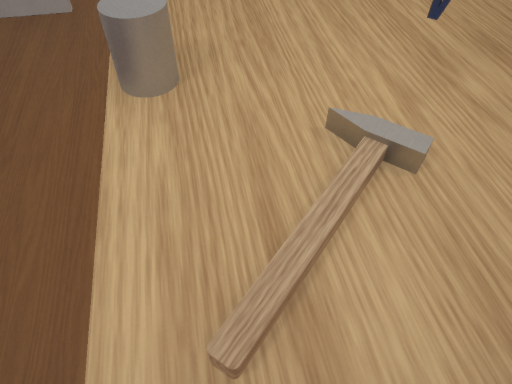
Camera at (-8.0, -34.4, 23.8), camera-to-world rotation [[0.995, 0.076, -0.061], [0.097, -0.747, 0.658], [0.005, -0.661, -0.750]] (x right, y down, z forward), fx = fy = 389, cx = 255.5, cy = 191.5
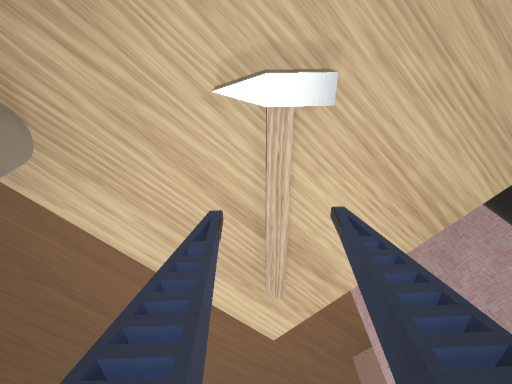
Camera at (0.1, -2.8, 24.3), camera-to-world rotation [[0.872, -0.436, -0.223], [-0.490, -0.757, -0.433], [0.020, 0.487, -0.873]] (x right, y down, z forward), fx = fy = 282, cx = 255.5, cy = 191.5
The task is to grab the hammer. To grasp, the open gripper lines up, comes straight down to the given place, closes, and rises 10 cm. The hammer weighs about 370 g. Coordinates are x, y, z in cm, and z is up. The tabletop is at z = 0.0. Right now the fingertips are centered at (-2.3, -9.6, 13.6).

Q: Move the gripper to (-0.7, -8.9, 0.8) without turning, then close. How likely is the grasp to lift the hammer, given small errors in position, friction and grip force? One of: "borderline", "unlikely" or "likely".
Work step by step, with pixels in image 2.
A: Open fingertips: (247, 114) and (306, 112)
Their height above the table: 0.8 cm
Way in: clear.
The fingers overlap it by 1.0 cm from their tips.
Width at the pads: 2.1 cm
Once gripped, the pads press on it head-on.
Weight: about 370 g
Center of mass: (283, 108), 0.5 cm horizontally from the middle of where it's gripped
The pads can hold that.
Answer: likely

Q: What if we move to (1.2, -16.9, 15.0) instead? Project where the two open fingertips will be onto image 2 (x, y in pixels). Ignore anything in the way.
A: (361, 307) and (459, 304)

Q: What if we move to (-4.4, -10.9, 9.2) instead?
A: (212, 204) and (289, 202)

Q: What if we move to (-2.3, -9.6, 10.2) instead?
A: (228, 180) and (315, 177)

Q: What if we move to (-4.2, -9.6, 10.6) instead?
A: (199, 198) and (286, 196)

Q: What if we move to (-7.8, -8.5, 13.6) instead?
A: (113, 246) and (215, 243)

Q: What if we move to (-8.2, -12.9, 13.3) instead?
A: (167, 298) and (254, 295)

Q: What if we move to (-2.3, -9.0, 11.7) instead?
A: (219, 185) and (316, 182)

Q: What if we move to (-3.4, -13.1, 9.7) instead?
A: (243, 228) and (319, 225)
